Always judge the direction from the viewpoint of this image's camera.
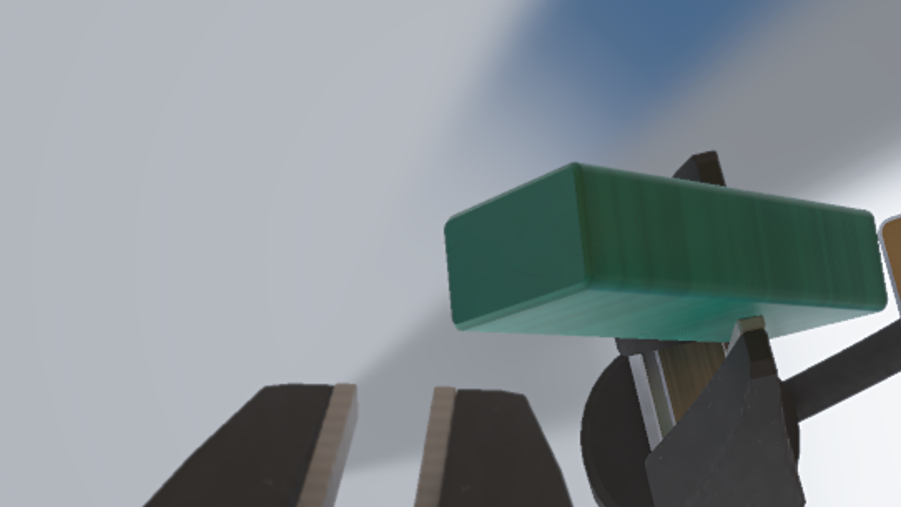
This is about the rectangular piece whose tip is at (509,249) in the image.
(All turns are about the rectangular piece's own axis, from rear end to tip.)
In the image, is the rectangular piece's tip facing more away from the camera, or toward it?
toward
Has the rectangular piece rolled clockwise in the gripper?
yes
